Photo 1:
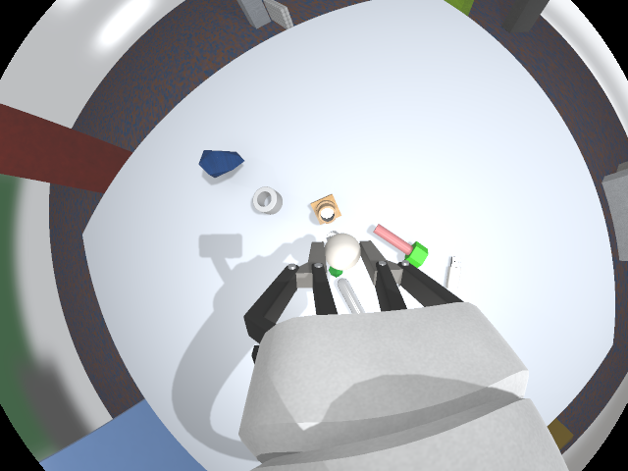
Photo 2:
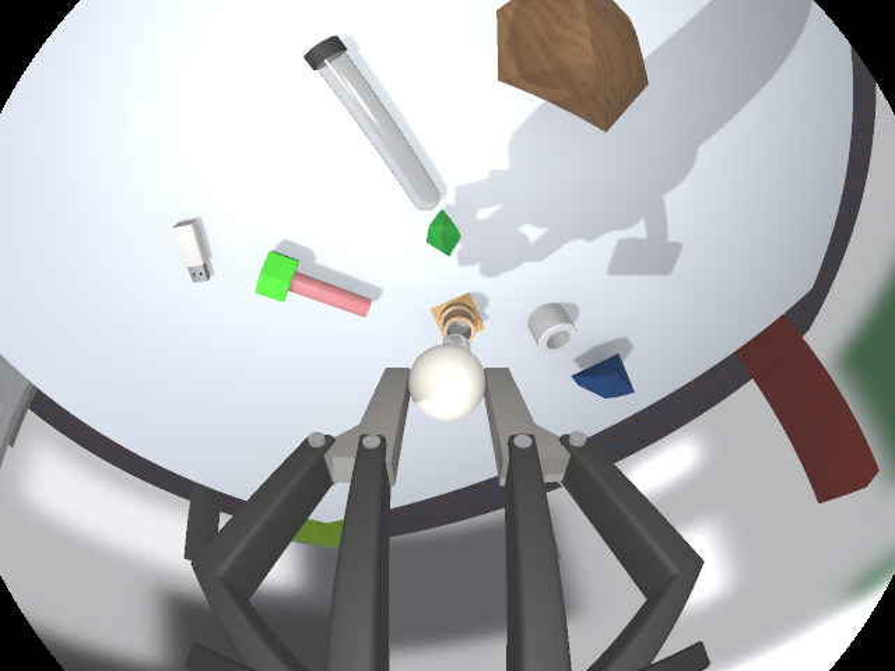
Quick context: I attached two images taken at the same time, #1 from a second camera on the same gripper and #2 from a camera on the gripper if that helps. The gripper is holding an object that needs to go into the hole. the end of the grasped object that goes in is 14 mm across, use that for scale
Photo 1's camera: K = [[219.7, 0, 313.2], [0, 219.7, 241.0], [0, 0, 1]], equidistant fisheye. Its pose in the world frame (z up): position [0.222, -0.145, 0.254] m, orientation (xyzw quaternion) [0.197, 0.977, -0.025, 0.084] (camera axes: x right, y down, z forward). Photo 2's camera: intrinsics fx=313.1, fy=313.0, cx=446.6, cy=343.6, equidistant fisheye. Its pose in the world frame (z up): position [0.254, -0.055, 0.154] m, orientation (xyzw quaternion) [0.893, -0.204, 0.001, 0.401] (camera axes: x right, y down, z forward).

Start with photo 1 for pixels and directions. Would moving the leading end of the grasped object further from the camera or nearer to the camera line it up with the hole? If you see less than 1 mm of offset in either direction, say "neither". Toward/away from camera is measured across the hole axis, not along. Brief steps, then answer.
Photo 1: leading end at (333, 237), hole at (327, 214)
Photo 2: leading end at (455, 347), hole at (459, 332)
Let g be the gap along the axis, d the offset away from photo 1's camera, and s the offset to the right in photo 1
s ≈ 0.9 mm
In photo 1 it looks 20.8 mm out along the axis: 0.26 g + 0.97 d - 0.01 s = 20.8
In photo 2 it looks 6.3 mm out along the axis: 0.38 g - 0.92 d + 0.11 s = 6.3
Solving: g = 41.4 mm, d = 10.4 mm
So: Nearer
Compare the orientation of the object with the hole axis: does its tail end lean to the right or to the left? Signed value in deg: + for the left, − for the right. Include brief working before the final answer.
Leading end at (333, 237)
30 mm back along its center line: (342, 251)
If it were straight, that would be at (337, 251)
The difference has a component of 5.0 px to the right
At about 1.32 px/mm, that's 5.0 / 1.32 = 3.8 mm
Its tail end leans asin(3.8 / 30) = 7° that way, so its leading end points to the left
So: -7
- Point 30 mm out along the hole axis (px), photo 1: (329, 223)
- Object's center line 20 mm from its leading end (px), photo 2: (450, 368)
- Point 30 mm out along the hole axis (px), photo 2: (461, 355)
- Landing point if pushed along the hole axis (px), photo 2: (453, 316)
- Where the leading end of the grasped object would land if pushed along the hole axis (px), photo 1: (330, 223)
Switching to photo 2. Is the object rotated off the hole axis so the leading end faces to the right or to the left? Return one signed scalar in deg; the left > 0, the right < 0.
-7
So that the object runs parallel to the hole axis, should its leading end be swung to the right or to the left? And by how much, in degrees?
7 degrees left
